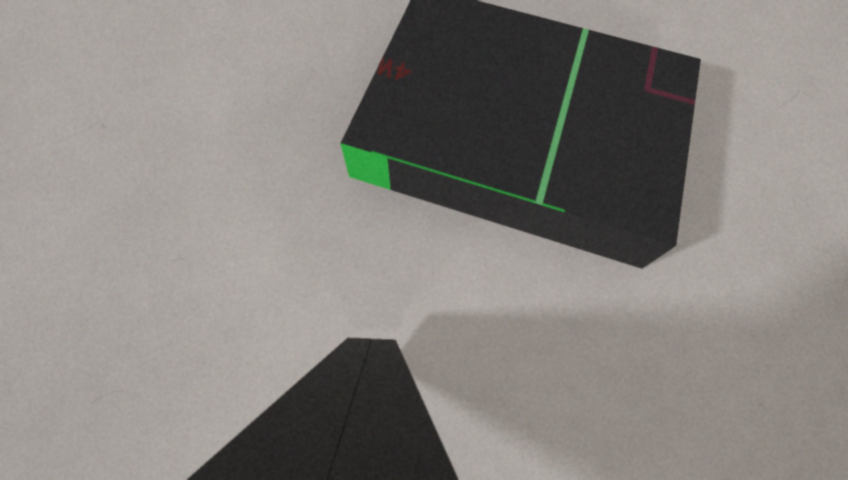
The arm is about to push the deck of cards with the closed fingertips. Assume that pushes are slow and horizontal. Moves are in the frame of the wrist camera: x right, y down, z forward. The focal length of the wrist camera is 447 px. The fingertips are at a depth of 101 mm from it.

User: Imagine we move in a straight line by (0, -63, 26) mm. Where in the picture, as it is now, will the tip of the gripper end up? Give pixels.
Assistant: (381, 111)

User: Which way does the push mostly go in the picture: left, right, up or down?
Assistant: up

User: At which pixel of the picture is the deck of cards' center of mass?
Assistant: (523, 118)

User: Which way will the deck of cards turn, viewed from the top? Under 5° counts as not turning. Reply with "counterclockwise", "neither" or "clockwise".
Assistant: clockwise
